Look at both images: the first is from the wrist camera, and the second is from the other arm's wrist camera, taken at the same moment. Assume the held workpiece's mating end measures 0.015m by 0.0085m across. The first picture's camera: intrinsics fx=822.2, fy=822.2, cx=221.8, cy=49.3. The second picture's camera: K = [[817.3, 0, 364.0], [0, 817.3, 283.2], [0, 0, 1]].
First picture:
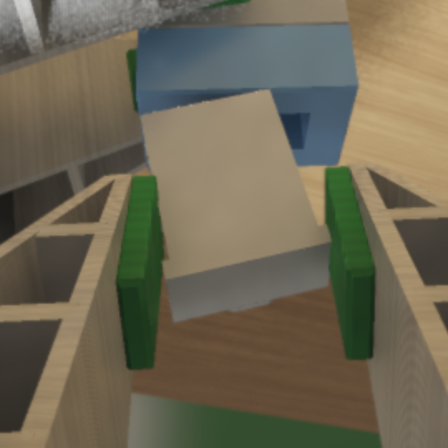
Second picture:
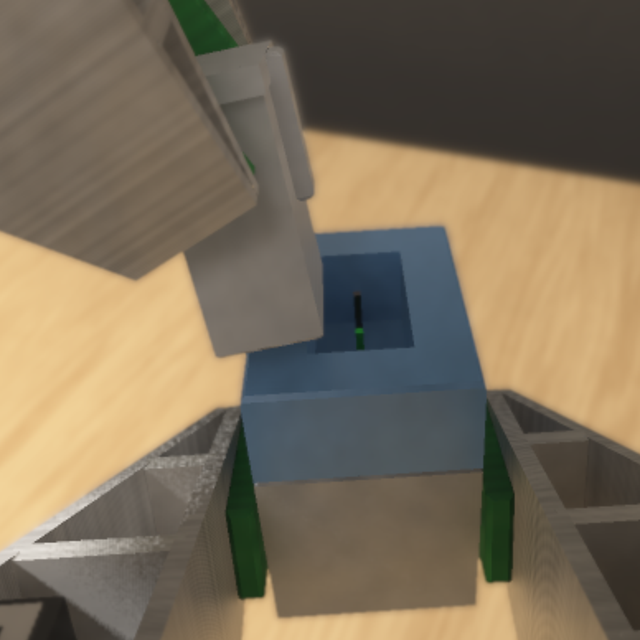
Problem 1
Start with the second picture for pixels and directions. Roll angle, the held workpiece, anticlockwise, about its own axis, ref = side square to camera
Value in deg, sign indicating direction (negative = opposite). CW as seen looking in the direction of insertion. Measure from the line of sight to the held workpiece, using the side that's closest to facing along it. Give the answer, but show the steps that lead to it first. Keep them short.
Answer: Across its leading end, its midline runs from (226, 320) to (323, 300)
Square to the camera, that would run from (226, 323) to (323, 297)
So it's rolled about 9° clockwise
Answer: -9
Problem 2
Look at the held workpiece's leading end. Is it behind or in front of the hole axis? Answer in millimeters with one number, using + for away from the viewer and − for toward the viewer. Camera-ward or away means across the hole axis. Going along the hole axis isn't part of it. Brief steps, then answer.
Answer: The second picture: leading end at (275, 310), hole at (357, 298)
The first picture: leading end at (206, 123), hole at (245, 133)
Let g be the gap along the axis, d the offset away from the second picture's camera, and s the offset to the right in the second picture
s ≈ -7.3 mm
In the second picture it looks -0.6 mm out along the axis: 0.82 g + 0.56 d + 0.03 s = -0.6
In the first picture it looks -4.4 mm across the axis (right is positive): 1.0 d = -4.4
Solving: g = 2.5 mm, d = -4.4 mm
Answer: -4.4
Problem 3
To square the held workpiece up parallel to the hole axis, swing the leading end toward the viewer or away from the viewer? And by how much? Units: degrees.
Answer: away, 11°
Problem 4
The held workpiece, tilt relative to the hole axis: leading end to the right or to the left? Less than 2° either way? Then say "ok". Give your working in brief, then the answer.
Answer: Leading end at (275, 310)
20 mm back along its center line: (211, 75)
If it were straight, that would be at (245, 83)
The difference has a component of 36.9 px to the left
At about 13.64 px/mm, that's 36.9 / 13.64 = 2.7 mm
Its rear end leans asin(2.7 / 20) = 8° that way, so its leading end points to the right
Answer: right
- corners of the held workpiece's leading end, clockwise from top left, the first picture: (139, 113), (268, 87), (268, 133), (147, 158)
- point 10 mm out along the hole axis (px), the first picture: (249, 206)
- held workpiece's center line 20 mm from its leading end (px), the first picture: (248, 274)
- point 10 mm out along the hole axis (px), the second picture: (351, 201)
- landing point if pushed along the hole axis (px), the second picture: (278, 334)
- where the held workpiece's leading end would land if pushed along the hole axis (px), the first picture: (206, 104)
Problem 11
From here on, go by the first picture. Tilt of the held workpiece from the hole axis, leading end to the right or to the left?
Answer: left
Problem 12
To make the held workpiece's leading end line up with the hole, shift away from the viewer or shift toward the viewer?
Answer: away
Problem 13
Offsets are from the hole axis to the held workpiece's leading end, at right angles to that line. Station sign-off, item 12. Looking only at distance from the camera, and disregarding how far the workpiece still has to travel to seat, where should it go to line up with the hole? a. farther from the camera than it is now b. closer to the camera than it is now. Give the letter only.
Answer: a
